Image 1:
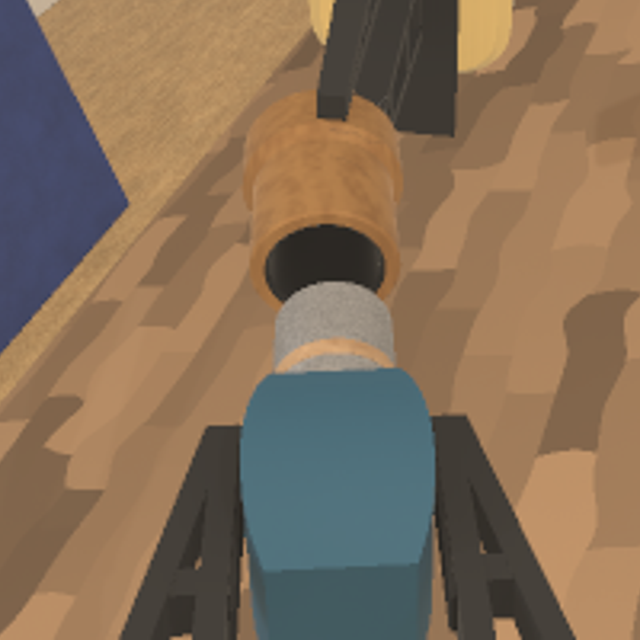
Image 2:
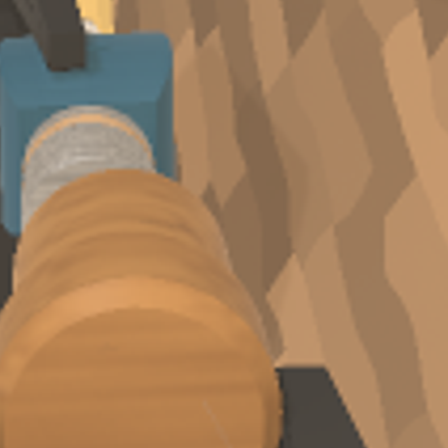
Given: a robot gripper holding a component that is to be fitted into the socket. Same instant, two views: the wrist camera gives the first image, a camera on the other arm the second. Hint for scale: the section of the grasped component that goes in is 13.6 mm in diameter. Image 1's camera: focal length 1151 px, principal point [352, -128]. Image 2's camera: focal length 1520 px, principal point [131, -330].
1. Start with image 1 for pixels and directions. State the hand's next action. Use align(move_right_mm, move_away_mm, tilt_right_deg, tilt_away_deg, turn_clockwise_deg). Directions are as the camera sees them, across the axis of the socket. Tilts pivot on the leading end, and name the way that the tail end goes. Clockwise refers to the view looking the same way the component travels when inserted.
align(-0.8, 2.5, 0, 0, 0)
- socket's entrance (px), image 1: [325, 270]
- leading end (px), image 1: [333, 322]
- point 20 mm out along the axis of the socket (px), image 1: [328, 407]
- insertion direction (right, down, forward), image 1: [-0.04, -0.44, 0.90]
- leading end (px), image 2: [91, 225]
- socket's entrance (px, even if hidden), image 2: [121, 269]
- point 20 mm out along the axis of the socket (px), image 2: [113, 173]
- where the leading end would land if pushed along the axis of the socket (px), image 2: [93, 279]
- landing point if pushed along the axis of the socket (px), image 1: [331, 255]
